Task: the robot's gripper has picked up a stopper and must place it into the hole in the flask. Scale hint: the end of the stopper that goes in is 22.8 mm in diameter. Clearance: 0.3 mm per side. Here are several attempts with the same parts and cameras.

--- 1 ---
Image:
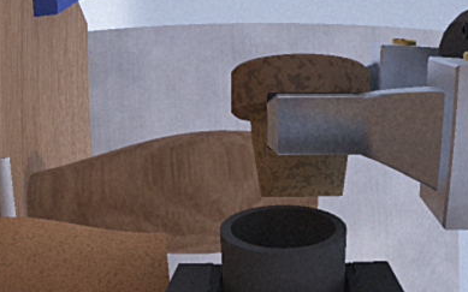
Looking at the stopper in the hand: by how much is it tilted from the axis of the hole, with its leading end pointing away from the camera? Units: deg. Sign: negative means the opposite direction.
-18.2
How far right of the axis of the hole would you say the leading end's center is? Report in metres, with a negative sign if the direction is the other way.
0.0042
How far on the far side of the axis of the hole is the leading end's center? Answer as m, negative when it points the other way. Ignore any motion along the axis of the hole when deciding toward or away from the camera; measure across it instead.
0.0060
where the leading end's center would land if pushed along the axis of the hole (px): [301, 216]
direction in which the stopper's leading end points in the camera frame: [0.01, 1.00, 0.09]

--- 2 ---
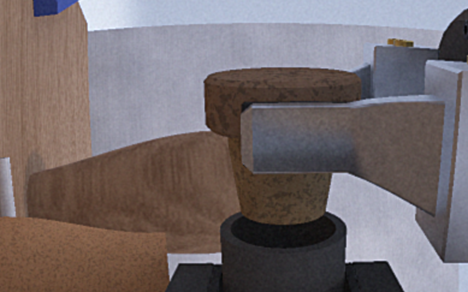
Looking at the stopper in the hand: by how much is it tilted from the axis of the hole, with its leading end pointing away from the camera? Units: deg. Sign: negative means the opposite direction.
0.0
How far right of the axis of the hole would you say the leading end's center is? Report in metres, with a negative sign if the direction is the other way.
0.0000
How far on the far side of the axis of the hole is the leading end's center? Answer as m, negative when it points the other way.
0.0000
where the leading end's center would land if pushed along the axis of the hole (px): [283, 226]
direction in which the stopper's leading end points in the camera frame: [0.01, 0.92, 0.40]

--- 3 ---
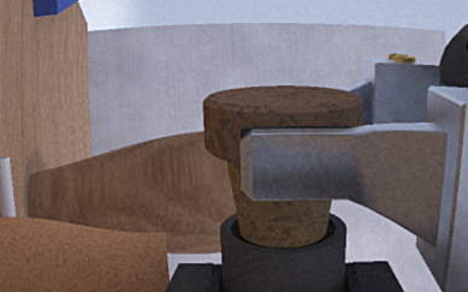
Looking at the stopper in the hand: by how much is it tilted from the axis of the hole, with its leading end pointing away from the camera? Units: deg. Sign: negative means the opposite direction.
0.0
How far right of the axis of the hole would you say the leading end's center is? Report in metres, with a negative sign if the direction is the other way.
0.0000
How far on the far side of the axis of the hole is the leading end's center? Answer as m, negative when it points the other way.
-0.0023
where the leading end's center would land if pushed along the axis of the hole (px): [283, 230]
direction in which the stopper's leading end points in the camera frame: [0.01, 0.92, 0.40]

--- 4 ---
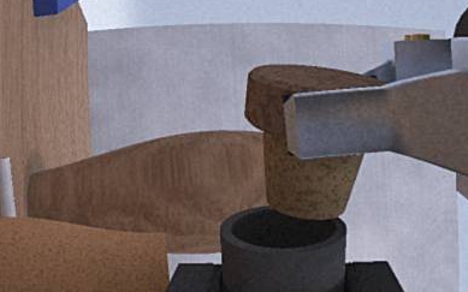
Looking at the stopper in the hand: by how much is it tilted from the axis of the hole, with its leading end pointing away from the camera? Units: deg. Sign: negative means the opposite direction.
3.6
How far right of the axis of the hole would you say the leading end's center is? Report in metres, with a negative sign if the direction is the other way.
0.0051
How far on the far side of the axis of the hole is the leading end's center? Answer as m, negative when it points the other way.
0.0071
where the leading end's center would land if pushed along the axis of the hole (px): [306, 215]
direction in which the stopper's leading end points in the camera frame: [-0.11, 0.88, 0.46]

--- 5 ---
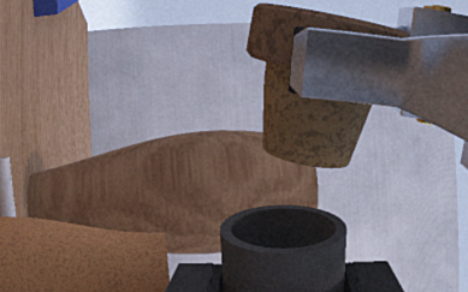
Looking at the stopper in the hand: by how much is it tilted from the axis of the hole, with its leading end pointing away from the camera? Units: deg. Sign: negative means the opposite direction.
-0.4
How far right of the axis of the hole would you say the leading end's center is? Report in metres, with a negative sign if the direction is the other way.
0.0048
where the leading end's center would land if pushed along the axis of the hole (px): [305, 226]
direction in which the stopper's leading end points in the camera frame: [-0.18, 0.90, 0.39]

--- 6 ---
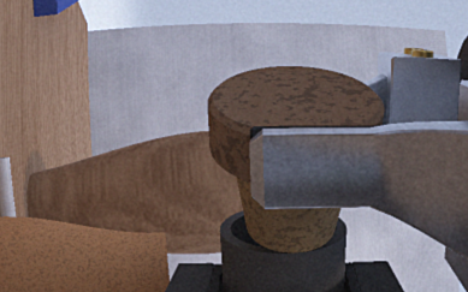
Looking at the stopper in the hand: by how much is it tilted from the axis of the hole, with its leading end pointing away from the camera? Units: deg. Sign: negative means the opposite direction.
15.7
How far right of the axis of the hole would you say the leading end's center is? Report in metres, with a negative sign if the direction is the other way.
0.0016
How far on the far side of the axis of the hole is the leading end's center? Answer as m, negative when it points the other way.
-0.0052
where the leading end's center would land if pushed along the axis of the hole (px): [290, 235]
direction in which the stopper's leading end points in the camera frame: [-0.02, 0.77, 0.63]

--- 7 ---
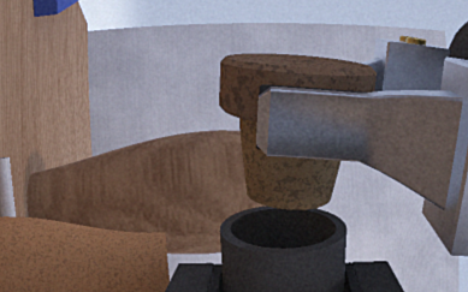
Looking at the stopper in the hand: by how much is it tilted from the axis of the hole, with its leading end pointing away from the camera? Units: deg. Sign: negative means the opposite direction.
0.7
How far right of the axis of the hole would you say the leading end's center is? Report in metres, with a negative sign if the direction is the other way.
0.0012
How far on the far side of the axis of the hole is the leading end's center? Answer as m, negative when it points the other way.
0.0018
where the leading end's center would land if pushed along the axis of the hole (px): [288, 223]
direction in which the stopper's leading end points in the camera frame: [-0.06, 0.91, 0.41]

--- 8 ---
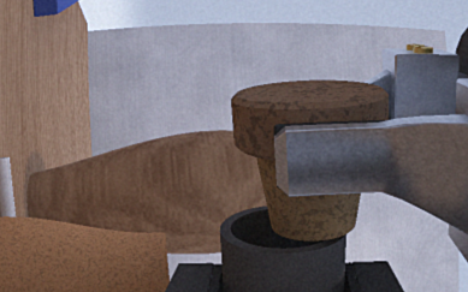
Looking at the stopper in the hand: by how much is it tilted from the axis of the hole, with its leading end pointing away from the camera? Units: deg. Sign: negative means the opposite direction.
1.2
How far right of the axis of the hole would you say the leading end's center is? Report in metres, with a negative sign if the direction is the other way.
0.0067
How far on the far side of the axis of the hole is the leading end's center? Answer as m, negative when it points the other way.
-0.0001
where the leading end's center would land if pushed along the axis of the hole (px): [313, 227]
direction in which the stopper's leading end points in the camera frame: [0.05, 0.91, 0.42]
